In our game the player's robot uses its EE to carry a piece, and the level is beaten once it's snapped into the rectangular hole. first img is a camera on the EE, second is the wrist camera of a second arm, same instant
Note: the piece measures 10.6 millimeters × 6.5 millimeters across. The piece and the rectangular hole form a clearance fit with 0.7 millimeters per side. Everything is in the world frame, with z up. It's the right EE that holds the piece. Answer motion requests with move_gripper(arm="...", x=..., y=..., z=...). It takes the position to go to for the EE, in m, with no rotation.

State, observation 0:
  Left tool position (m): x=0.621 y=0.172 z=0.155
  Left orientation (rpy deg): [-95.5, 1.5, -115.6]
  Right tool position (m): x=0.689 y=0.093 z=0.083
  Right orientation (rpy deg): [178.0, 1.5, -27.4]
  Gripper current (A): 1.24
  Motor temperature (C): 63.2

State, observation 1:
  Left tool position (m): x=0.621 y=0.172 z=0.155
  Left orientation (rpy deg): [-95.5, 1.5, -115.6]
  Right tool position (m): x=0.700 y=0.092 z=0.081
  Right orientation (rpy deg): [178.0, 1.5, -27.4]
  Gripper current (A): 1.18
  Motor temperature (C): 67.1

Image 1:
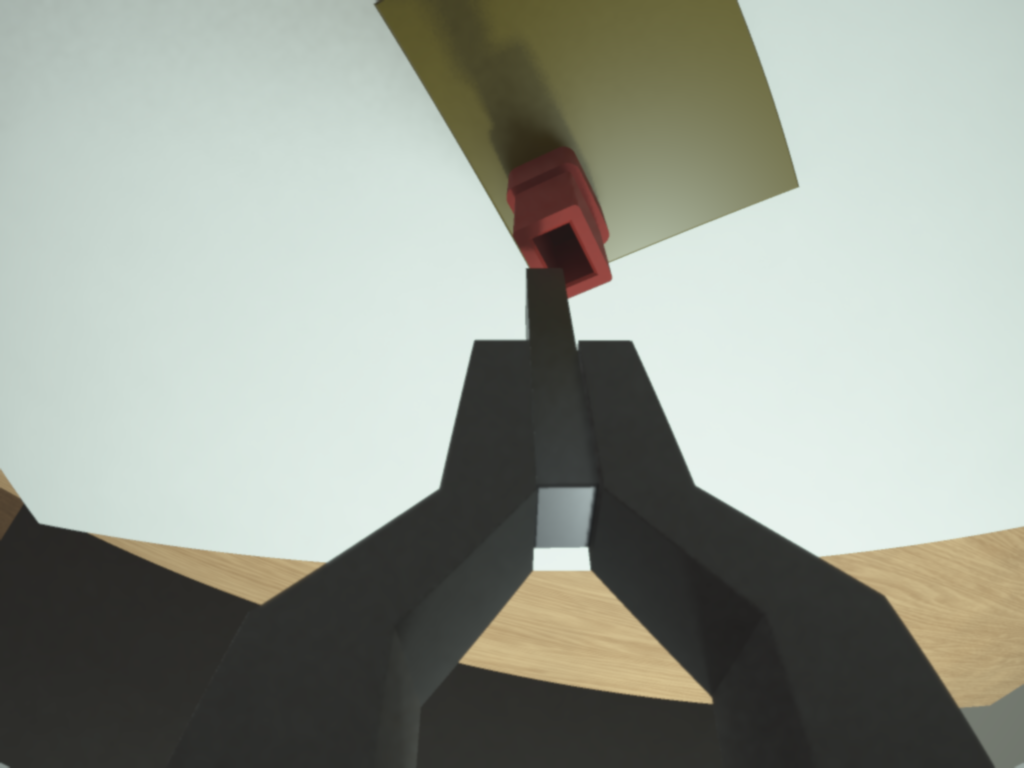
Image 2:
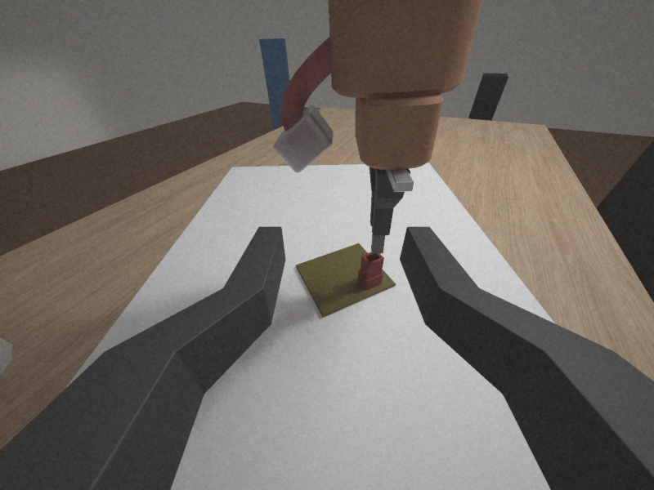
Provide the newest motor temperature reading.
67.1 C

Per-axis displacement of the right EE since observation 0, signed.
x=0.011 y=-0.001 z=-0.002

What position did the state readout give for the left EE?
x=0.621 y=0.172 z=0.155

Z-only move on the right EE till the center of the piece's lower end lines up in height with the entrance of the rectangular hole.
move_gripper(arm="right", x=0.700, y=0.092, z=0.070)

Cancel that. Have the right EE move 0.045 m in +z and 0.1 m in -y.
move_gripper(arm="right", x=0.700, y=-0.008, z=0.126)
